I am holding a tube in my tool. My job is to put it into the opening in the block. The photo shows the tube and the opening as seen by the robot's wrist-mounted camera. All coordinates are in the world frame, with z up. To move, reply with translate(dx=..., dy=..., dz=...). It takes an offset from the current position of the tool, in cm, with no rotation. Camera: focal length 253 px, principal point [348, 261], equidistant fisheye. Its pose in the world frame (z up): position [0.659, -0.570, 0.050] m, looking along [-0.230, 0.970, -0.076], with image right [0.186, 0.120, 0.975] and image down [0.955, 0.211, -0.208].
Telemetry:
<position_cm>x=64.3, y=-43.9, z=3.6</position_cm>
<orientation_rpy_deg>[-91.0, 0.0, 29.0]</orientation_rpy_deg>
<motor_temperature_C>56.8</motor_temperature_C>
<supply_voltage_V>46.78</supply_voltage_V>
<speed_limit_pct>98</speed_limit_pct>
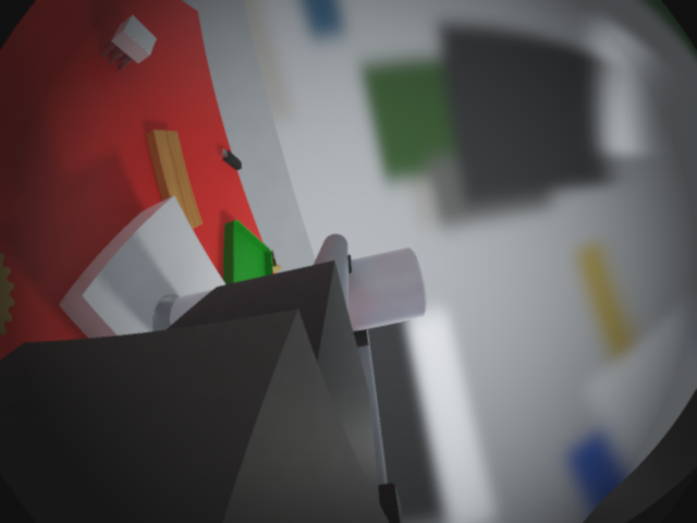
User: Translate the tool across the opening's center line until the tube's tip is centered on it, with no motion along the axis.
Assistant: translate(dx=0.1, dy=-0.2, dz=0.0)
